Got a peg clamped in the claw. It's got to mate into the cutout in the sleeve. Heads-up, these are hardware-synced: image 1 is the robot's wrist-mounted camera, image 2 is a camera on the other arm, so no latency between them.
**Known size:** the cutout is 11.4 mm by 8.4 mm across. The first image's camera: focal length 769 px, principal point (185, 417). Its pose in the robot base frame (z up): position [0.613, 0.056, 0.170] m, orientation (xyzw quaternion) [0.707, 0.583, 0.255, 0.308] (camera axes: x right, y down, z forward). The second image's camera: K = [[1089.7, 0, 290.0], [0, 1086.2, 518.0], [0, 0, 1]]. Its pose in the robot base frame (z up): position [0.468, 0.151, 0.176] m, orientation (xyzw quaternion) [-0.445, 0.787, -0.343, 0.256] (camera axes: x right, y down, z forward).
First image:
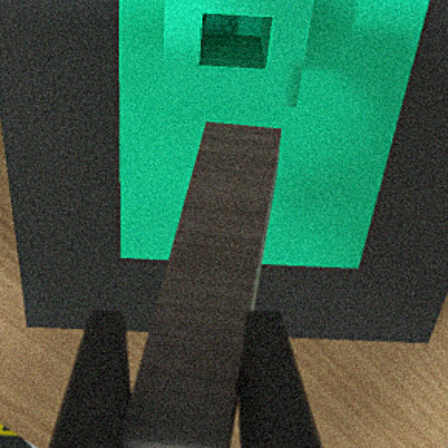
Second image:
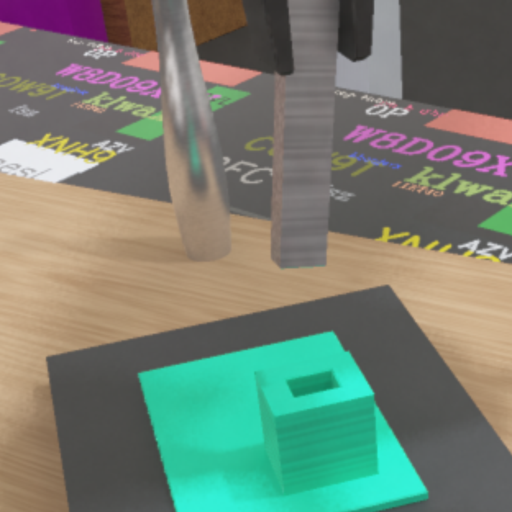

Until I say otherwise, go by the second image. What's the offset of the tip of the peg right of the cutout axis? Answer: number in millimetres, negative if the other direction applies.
-1

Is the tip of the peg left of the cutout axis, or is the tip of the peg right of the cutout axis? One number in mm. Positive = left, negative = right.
1

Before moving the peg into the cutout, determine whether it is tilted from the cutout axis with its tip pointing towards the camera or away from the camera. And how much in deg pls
towards, 10 deg

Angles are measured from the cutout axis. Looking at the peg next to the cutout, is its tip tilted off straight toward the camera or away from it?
Its tip is tilted off toward the camera.

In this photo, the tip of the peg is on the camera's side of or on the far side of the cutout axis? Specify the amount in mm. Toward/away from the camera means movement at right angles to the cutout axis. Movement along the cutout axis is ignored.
far side, 3 mm

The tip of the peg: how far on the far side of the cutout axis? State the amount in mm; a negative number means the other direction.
3

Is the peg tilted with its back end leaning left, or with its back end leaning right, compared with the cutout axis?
right
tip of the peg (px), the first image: (242, 147)
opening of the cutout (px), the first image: (235, 42)
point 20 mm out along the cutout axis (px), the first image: (241, 96)
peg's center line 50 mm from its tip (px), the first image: (180, 431)
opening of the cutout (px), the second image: (312, 382)
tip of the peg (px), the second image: (298, 263)
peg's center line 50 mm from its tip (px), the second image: (307, 16)
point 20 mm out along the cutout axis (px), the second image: (305, 307)
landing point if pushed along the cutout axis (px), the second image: (309, 376)
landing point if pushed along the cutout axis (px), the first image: (233, 60)
